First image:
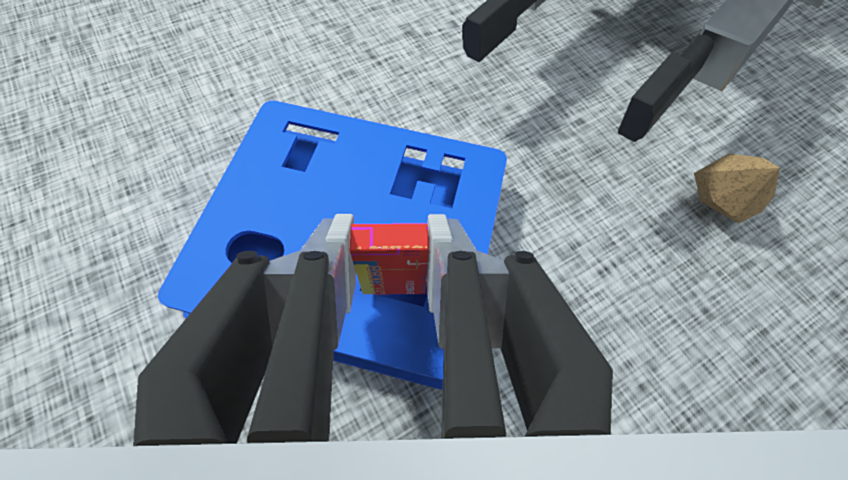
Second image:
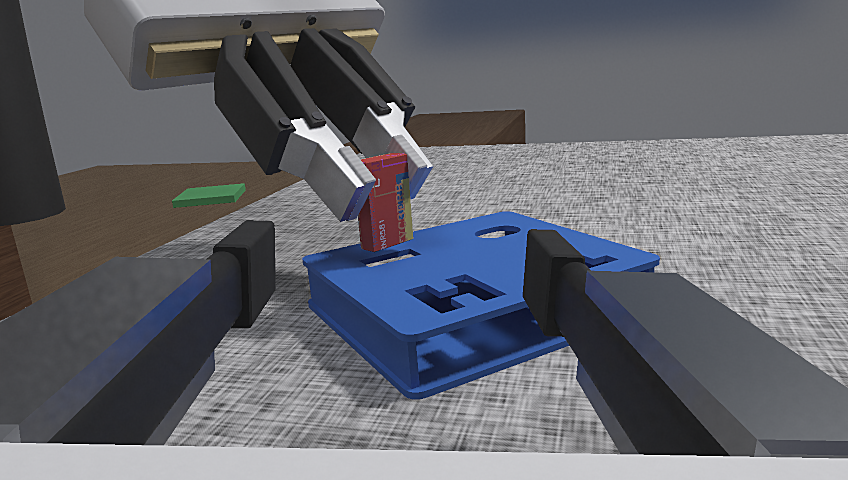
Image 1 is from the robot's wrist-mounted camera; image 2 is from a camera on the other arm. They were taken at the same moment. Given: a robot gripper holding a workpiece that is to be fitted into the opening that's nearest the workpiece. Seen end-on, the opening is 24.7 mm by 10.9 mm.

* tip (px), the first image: [394, 283]
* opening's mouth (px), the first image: [395, 285]
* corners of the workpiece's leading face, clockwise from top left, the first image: [363, 272], [424, 271], [425, 294], [362, 295]
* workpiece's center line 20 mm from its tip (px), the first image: [391, 260]
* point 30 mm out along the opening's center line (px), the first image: [392, 251]
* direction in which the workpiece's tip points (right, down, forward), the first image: [-0.02, 0.45, 0.89]
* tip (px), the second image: [387, 244]
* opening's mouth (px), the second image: [390, 257]
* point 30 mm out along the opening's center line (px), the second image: [384, 188]
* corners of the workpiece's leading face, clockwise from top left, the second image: [361, 249], [400, 236], [413, 239], [374, 252]
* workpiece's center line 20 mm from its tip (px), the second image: [383, 198]
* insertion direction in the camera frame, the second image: [0.07, 0.95, 0.29]
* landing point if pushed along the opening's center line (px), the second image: [388, 256]
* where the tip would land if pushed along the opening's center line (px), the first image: [394, 288]
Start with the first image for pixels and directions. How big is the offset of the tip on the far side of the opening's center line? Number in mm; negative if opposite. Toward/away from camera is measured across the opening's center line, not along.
-1.3
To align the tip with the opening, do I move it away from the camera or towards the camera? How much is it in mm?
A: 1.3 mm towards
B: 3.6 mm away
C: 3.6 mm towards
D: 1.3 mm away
D
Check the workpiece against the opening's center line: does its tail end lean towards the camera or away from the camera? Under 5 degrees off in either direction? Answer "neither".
neither
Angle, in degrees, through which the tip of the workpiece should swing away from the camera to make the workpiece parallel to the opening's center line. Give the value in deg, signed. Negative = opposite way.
0
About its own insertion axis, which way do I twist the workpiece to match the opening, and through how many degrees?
Clockwise, through 16 degrees.
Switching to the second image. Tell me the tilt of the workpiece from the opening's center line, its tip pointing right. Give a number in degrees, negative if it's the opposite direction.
0
